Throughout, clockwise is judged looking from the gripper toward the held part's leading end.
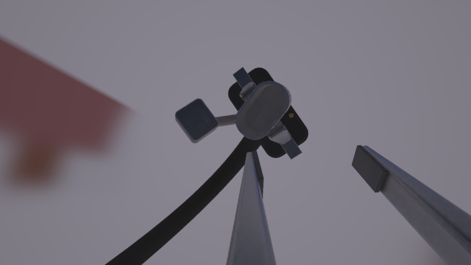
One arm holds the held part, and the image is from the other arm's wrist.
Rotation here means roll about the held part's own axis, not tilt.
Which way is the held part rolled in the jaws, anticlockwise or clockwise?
Clockwise
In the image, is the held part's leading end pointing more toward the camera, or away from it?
Toward
